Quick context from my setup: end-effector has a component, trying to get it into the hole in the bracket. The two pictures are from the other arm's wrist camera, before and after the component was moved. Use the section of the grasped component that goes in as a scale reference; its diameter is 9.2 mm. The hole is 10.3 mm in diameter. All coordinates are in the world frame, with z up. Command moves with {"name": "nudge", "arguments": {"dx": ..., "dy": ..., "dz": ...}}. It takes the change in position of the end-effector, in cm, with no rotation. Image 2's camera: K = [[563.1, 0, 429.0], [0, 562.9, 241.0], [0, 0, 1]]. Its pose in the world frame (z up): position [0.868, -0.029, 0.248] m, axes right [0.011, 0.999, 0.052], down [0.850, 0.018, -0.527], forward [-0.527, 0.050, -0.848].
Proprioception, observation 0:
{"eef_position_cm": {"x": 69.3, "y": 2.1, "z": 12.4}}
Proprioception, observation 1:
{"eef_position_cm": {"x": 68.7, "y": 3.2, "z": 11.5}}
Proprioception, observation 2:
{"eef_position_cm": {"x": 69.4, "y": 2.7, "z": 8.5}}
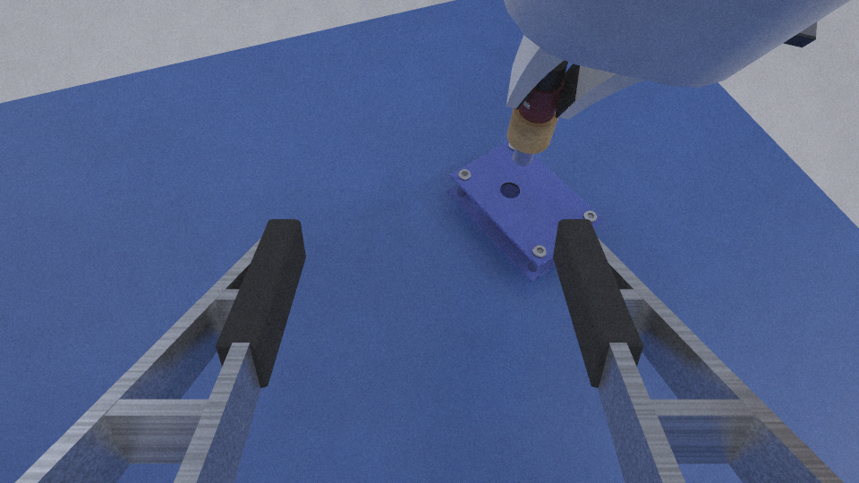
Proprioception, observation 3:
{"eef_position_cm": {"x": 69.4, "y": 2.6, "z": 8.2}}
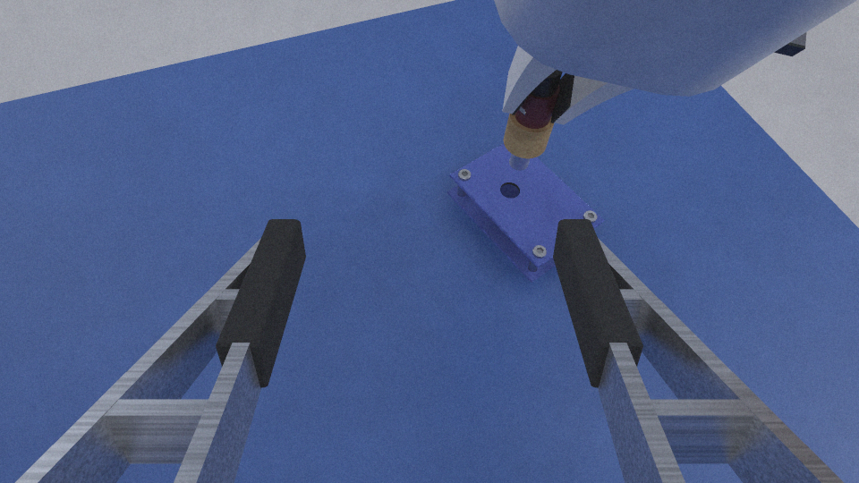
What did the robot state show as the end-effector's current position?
{"x": 69.4, "y": 2.6, "z": 8.2}
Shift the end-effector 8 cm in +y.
{"name": "nudge", "arguments": {"dx": 0.0, "dy": 8.0, "dz": 0.0}}
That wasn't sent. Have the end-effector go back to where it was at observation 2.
{"name": "nudge", "arguments": {"dx": 0.0, "dy": 0.1, "dz": 0.3}}
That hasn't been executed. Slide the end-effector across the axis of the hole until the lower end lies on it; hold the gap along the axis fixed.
{"name": "nudge", "arguments": {"dx": -0.3, "dy": 0.0, "dz": 0.0}}
